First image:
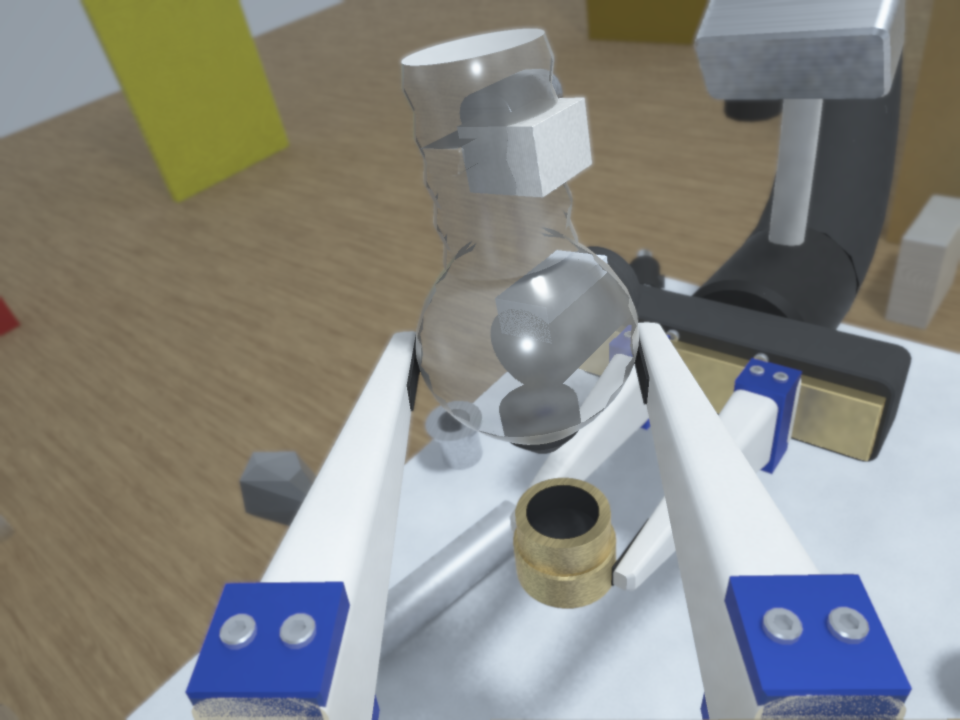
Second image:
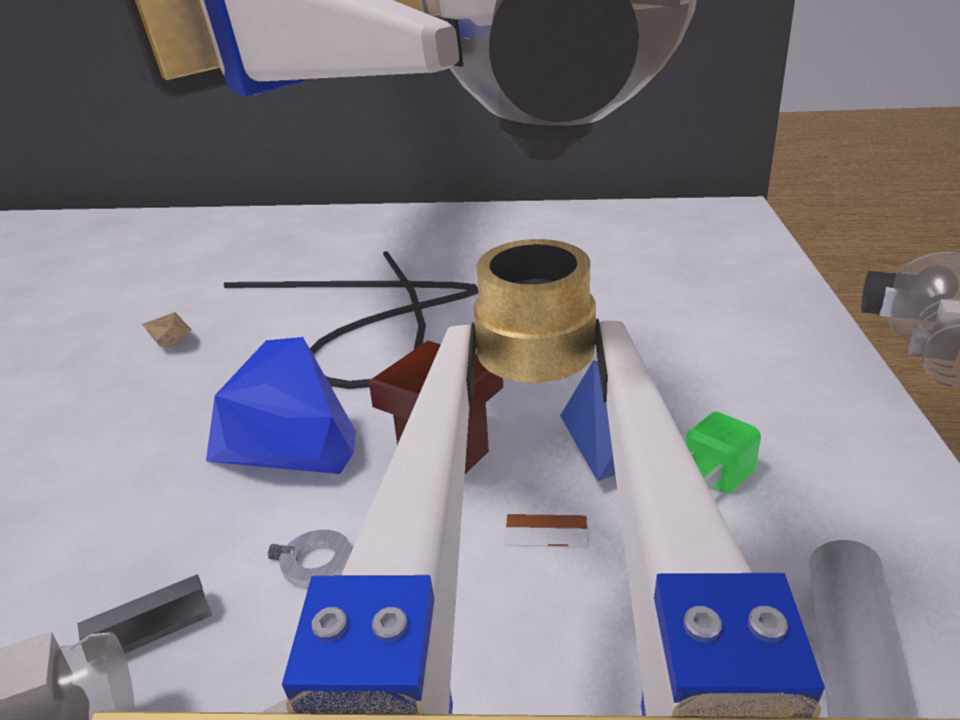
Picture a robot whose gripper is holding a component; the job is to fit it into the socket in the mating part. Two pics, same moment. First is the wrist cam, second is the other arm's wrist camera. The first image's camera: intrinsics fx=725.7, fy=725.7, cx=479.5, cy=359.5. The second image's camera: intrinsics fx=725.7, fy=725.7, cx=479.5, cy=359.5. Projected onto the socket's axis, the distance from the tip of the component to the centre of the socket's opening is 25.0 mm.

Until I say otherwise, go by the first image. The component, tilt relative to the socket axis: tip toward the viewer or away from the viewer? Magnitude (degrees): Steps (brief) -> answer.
Tip at (545, 443)
50 mm back along its center line: (512, 266)
If it were straight, that would be at (531, 269)
The difference has a component of 5.7 px away from the viewer
At about 2.12 px/mm, that's 5.7 / 2.12 = 2.7 mm
Its rear end leans asin(2.7 / 50) = 3° that way, so its tip points toward the viewer
=> 3 degrees toward
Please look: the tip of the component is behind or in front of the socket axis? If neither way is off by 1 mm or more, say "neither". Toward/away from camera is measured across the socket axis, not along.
neither
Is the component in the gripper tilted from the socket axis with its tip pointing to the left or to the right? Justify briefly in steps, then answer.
Tip at (545, 443)
50 mm back along its center line: (512, 266)
If it were straight, that would be at (531, 269)
The difference has a component of 18.9 px to the left
At about 4.57 px/mm, that's 18.9 / 4.57 = 4.1 mm
Its rear end leans asin(4.1 / 50) = 5° that way, so its tip points to the right
=> right
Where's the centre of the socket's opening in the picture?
(562, 510)
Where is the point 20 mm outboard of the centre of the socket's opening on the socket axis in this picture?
(558, 456)
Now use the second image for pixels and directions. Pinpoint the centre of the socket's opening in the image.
(533, 263)
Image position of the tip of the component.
(542, 153)
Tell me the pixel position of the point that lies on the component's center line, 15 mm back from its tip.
(548, 79)
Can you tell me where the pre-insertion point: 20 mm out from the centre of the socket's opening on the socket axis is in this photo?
(530, 179)
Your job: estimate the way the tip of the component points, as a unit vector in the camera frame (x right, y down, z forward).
[-0.03, 0.82, 0.56]
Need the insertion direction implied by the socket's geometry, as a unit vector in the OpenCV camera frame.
[0.07, 0.82, 0.56]
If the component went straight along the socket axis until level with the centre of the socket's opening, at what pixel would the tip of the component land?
(544, 259)
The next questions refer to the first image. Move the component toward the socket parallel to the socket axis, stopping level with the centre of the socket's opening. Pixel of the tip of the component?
(550, 511)
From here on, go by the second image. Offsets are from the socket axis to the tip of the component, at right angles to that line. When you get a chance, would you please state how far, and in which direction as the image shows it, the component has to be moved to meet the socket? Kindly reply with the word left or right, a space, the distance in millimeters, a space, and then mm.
left 2.7 mm
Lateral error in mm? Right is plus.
2.7 mm
